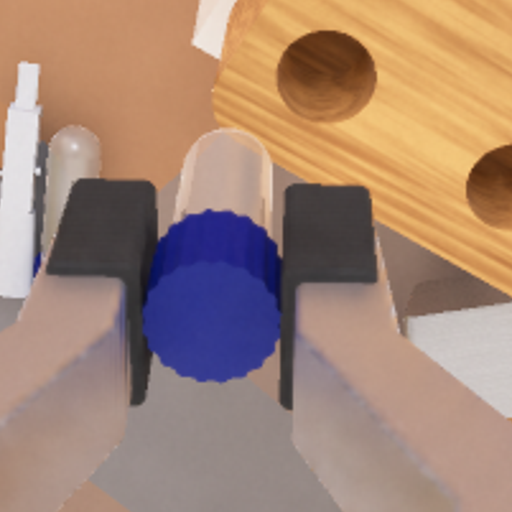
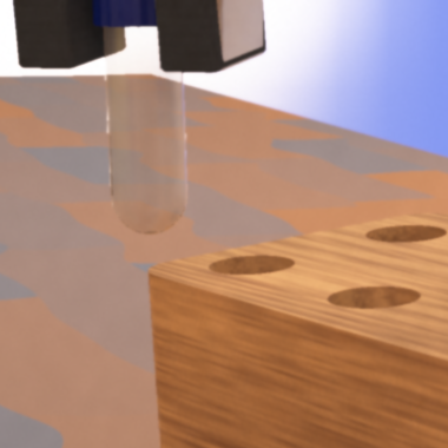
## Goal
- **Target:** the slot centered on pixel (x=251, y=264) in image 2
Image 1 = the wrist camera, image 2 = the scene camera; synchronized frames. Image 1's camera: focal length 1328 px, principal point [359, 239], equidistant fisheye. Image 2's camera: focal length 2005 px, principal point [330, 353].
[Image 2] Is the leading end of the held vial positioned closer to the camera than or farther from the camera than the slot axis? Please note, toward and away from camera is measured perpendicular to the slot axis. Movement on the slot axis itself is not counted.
Closer

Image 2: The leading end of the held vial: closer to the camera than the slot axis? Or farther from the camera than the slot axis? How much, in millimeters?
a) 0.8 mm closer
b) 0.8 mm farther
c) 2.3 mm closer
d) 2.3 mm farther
c

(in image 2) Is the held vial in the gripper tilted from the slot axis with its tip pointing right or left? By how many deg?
2° left

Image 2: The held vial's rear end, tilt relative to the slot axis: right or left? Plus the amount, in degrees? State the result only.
2° right
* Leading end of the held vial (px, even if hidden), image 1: [229, 156]
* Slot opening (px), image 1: [326, 77]
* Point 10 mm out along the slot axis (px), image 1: [326, 105]
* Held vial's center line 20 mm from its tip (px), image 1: [222, 220]
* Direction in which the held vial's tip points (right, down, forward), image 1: [-0.04, -0.45, 0.89]
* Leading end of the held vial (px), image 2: [150, 233]
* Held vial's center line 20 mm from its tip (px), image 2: [145, 104]
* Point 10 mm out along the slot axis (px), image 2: [248, 202]
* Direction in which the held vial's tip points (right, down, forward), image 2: [0.02, 0.97, 0.25]
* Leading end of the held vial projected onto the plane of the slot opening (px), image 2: [153, 274]
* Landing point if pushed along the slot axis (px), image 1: [232, 136]

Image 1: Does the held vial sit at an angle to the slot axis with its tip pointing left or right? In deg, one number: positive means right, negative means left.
-1

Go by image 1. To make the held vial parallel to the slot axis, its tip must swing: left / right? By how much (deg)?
1° right
